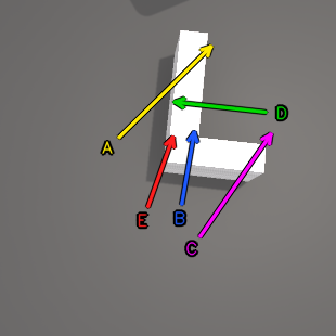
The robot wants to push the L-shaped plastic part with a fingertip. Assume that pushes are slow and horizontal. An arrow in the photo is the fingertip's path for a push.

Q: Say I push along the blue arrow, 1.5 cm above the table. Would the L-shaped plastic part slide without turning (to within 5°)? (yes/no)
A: yes

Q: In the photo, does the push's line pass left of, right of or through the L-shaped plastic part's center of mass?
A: Through it

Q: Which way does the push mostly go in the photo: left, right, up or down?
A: up

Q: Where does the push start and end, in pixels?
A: From (181, 203) to (194, 132)
